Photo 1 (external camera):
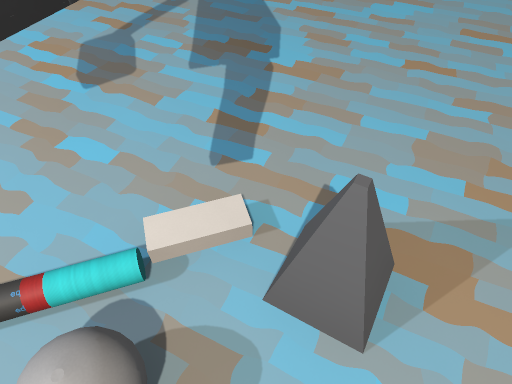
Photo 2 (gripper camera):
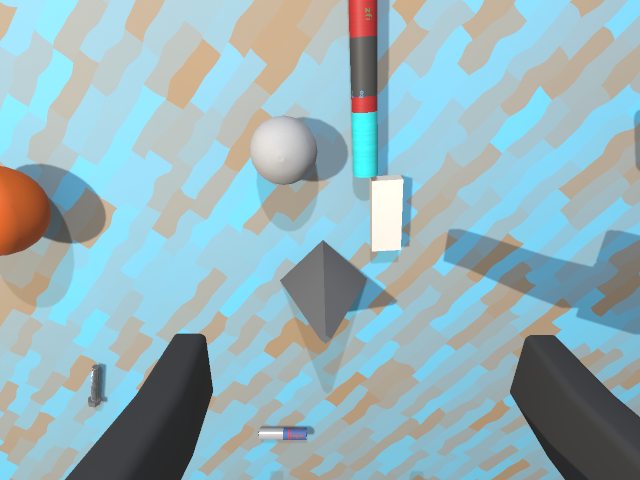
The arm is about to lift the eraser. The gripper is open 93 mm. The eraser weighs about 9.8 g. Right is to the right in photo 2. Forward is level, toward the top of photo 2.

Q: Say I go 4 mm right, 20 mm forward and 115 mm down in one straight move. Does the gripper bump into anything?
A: No.
